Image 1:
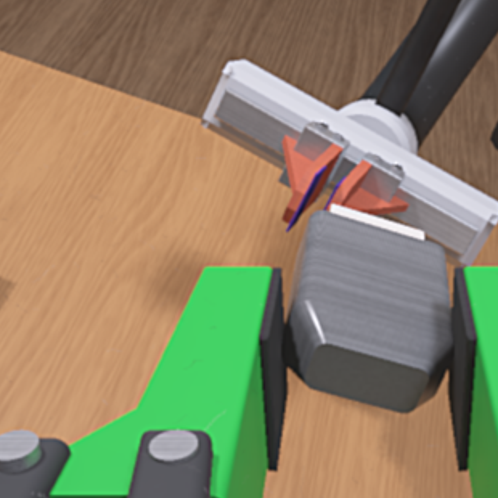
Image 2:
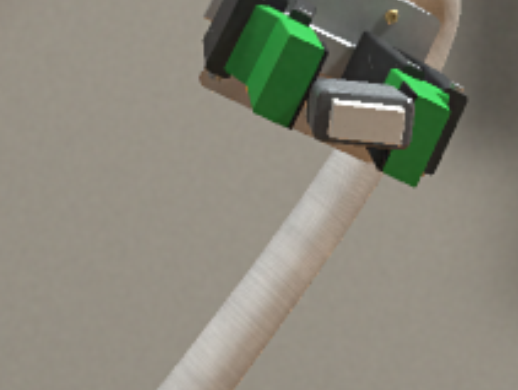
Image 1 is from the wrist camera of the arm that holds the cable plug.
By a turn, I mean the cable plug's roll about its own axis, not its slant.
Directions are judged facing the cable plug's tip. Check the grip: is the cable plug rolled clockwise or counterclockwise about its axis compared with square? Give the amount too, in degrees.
Counterclockwise, 18 degrees
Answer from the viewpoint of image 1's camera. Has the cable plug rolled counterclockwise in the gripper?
No
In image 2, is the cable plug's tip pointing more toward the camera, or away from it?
Toward
